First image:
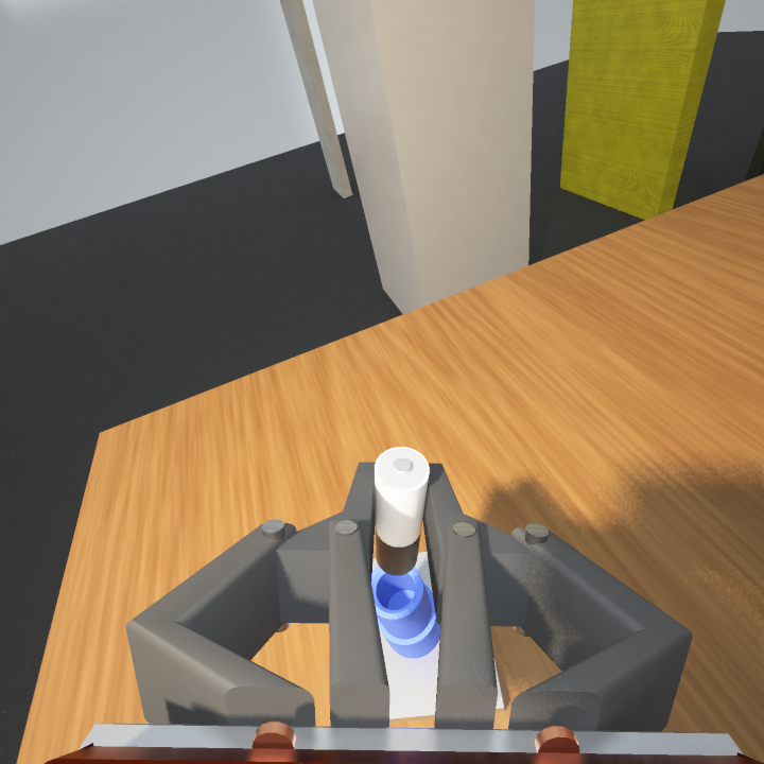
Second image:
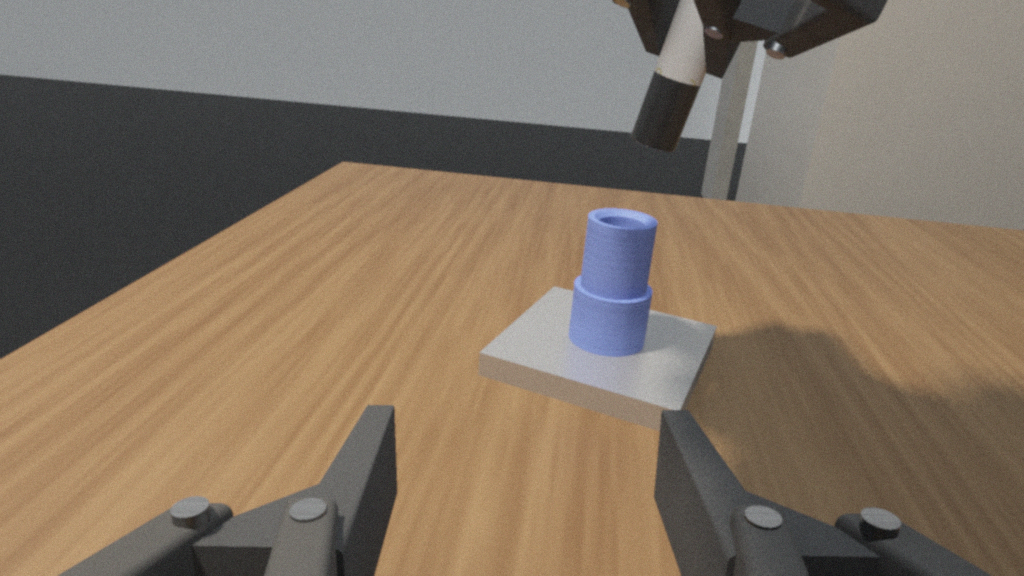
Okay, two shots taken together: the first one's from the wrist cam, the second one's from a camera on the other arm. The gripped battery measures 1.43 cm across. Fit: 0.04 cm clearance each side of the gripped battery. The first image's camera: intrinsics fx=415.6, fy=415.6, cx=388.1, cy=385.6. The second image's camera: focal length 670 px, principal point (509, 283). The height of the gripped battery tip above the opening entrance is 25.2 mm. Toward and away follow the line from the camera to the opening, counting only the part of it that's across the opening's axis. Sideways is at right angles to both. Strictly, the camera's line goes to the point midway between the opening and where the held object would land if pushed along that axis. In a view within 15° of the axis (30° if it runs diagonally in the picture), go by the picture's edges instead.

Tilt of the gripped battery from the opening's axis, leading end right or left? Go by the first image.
Left

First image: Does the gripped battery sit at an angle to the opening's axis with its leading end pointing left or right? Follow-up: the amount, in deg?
12° left

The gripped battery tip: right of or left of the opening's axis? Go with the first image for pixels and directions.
Right

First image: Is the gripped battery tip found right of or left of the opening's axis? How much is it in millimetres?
5.6 mm right
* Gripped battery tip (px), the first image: (396, 555)
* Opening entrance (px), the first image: (394, 587)
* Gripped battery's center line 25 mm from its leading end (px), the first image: (398, 517)
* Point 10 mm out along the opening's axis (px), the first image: (389, 576)
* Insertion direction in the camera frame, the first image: [0.20, 0.71, 0.67]
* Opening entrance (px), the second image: (622, 218)
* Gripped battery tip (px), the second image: (652, 143)
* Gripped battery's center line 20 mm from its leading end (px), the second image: (677, 79)
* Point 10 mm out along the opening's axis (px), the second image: (627, 188)
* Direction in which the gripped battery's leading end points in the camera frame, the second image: [-0.26, 0.85, 0.46]
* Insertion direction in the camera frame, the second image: [-0.07, 0.92, 0.39]
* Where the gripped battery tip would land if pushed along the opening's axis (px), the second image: (640, 221)
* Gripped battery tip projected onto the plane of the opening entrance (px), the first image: (409, 584)

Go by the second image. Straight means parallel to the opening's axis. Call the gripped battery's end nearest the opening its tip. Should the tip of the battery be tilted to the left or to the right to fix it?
The tip should be tilted to the right.

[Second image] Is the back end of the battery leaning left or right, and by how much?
Right, 12°
